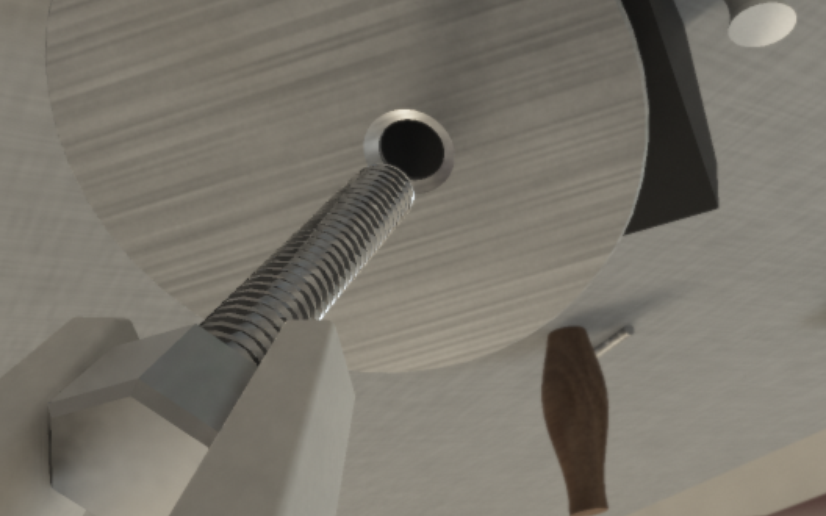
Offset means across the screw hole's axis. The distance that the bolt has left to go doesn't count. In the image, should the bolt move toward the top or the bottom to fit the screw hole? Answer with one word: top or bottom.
top
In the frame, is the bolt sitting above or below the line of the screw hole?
Below
